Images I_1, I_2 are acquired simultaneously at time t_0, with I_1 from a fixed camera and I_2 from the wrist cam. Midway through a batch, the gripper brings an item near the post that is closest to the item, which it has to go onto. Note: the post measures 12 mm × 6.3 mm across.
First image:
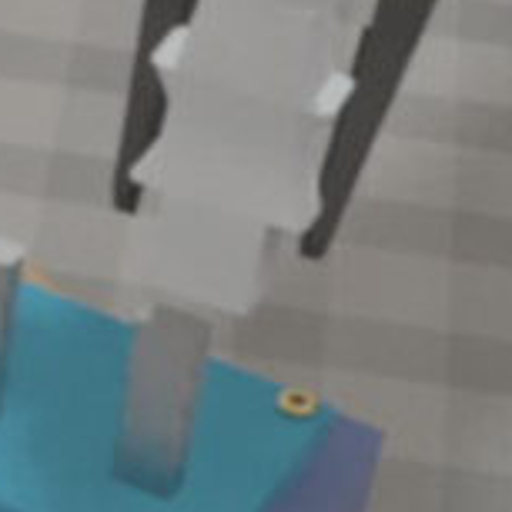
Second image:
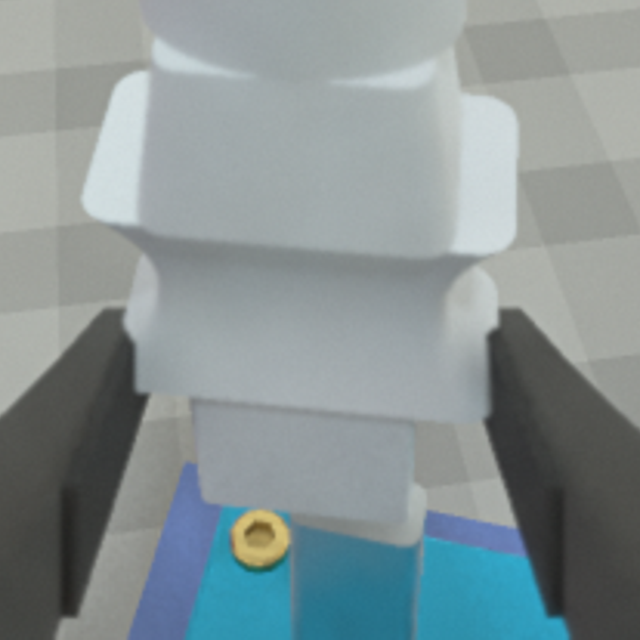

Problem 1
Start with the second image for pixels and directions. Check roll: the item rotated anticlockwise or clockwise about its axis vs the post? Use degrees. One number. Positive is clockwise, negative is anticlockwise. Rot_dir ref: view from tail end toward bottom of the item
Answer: -6
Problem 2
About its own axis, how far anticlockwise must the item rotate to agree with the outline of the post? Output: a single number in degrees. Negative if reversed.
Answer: -6
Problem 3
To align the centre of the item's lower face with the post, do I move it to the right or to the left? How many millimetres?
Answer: right, 4.1 mm
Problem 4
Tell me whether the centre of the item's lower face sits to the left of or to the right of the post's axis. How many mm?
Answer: left, 4.1 mm
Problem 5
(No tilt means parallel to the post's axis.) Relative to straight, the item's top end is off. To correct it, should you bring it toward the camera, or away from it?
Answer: away
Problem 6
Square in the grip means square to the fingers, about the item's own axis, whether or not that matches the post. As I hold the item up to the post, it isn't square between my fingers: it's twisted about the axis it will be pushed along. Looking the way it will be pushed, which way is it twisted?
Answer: Clockwise
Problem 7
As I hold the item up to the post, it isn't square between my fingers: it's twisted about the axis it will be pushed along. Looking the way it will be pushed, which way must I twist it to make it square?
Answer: Counterclockwise
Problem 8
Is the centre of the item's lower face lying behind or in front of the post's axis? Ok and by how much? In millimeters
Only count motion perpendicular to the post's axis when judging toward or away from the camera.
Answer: in front, 0.2 mm
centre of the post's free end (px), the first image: (174, 320)
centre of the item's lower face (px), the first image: (207, 284)
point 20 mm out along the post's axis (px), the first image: (192, 218)
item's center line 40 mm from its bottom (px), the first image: (255, 61)
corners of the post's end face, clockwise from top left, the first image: (150, 297), (216, 323), (199, 343), (132, 316)
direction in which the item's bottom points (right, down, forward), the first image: [-0.11, 0.73, 0.67]
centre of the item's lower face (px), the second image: (312, 449)
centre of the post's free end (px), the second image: (358, 503)
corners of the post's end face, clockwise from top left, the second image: (300, 460), (429, 485), (419, 549), (285, 522)
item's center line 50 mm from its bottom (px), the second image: (301, 38)
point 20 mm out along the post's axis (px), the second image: (362, 363)
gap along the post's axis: 8.3 mm
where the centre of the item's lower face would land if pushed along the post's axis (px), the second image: (312, 504)
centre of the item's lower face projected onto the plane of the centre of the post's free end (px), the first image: (199, 326)
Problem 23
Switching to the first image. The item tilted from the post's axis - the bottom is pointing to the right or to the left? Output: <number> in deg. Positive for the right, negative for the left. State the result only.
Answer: -1
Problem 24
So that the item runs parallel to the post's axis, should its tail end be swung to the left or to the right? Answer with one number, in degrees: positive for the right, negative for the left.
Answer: -1
